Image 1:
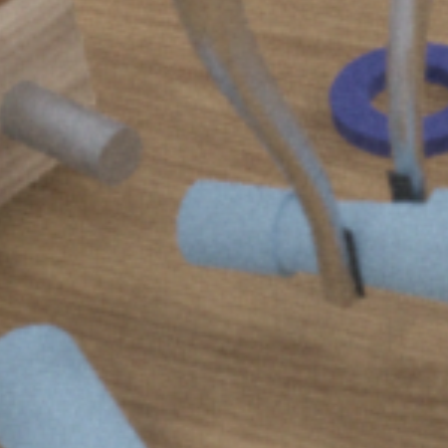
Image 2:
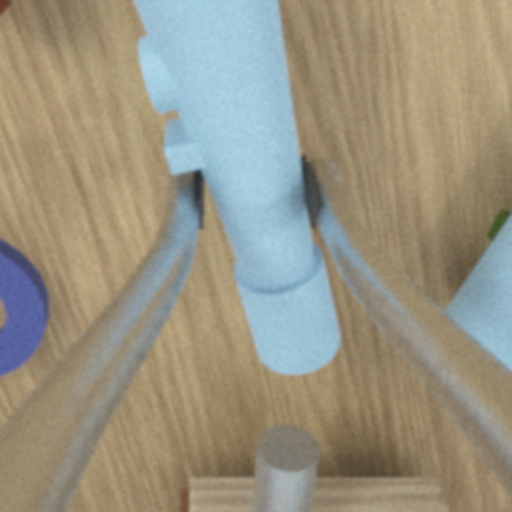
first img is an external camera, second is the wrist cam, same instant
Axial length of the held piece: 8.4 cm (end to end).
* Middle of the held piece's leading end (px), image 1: (198, 222)
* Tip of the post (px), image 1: (120, 157)
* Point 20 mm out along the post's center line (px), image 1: (196, 193)
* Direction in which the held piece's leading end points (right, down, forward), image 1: [-0.92, -0.11, 0.39]
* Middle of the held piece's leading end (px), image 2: (298, 342)
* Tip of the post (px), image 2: (288, 446)
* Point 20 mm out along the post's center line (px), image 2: (296, 365)
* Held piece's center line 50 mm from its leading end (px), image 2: (237, 112)
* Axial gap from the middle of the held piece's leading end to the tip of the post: 0.0204 m
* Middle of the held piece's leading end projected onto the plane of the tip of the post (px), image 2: (290, 423)
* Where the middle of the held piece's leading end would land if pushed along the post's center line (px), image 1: (121, 184)

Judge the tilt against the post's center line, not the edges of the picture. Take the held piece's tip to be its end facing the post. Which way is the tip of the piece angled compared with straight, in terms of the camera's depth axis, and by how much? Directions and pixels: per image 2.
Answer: Away from the camera, 9°

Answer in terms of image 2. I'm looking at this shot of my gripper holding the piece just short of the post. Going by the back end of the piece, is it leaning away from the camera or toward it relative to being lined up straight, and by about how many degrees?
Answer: Toward the camera, 9°

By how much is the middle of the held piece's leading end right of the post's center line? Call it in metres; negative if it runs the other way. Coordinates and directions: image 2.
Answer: 0.0001

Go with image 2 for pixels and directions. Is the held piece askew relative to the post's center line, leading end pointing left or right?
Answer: Right

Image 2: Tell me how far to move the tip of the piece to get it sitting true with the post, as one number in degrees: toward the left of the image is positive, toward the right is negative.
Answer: 15°

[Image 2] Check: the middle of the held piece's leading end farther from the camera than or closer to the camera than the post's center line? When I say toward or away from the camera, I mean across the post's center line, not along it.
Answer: Farther

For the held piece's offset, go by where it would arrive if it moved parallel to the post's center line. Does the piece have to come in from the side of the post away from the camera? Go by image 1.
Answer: Yes

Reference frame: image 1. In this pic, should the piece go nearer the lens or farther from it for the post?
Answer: Nearer

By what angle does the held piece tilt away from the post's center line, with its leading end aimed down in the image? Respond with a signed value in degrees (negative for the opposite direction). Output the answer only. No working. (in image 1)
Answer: 17
